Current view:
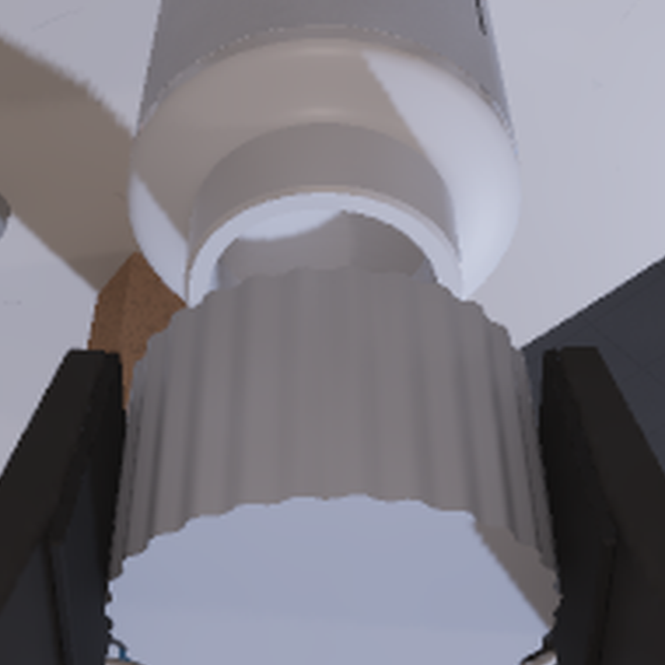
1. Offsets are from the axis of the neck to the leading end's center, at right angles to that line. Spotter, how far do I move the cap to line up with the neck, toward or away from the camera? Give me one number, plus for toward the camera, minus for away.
-9 mm
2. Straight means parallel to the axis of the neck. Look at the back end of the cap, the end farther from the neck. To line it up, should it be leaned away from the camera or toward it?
Toward it
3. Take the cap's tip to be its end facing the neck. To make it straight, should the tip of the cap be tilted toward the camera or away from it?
The tip should be tilted 3° away from the camera.
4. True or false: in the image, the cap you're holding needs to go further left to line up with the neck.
True
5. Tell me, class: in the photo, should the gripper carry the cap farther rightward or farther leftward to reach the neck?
It should carry it farther leftward.
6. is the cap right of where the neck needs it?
yes
